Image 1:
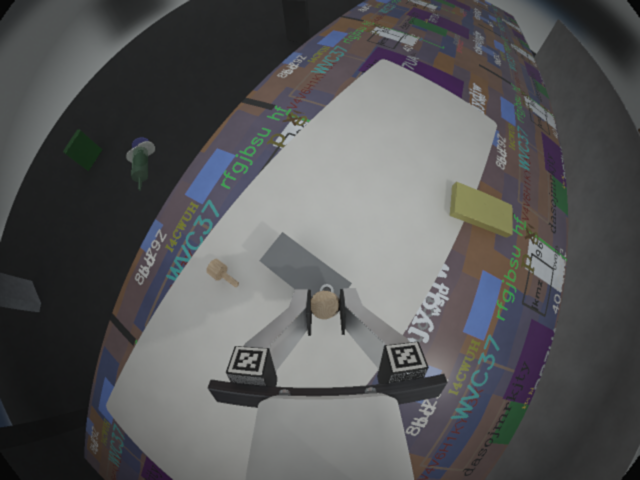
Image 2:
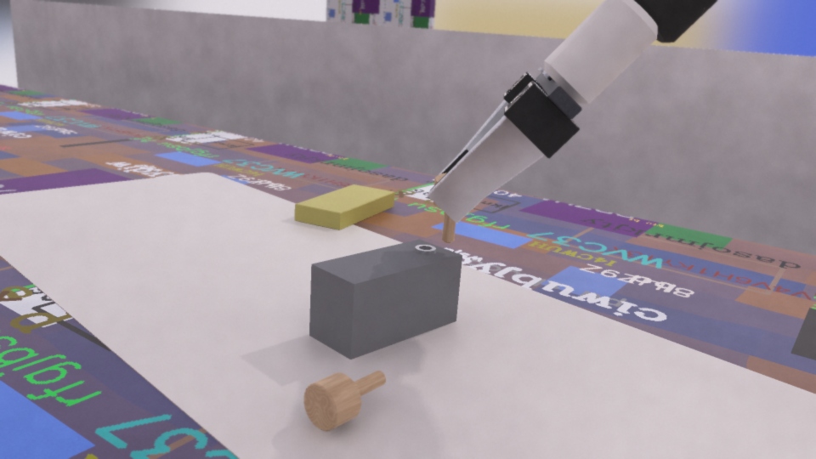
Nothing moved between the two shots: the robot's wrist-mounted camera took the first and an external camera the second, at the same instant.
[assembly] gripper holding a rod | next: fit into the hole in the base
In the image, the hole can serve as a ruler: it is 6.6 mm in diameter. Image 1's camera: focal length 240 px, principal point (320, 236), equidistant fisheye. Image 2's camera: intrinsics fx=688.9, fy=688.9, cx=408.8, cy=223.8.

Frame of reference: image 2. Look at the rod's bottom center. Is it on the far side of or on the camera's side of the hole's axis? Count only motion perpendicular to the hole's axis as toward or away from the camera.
far side

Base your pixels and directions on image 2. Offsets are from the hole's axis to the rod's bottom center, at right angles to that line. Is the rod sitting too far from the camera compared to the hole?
Yes

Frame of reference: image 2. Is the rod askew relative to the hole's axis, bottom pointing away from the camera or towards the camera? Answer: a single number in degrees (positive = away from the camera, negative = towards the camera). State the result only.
+10

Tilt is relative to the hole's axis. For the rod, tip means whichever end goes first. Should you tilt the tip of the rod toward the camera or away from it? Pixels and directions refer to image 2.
toward
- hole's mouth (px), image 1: (326, 290)
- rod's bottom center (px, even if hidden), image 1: (332, 304)
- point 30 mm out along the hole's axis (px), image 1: (326, 288)
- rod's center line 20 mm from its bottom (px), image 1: (327, 304)
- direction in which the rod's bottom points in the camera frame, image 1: [0.20, 0.26, 0.94]
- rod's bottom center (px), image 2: (447, 241)
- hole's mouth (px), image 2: (425, 247)
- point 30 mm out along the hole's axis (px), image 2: (430, 188)
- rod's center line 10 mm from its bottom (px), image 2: (449, 223)
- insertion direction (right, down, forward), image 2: [-0.07, 0.96, 0.28]
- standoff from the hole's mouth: 3.5 mm
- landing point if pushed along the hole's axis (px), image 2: (447, 247)
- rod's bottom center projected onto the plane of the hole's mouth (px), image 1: (332, 304)

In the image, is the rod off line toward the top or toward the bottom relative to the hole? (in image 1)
Toward the bottom
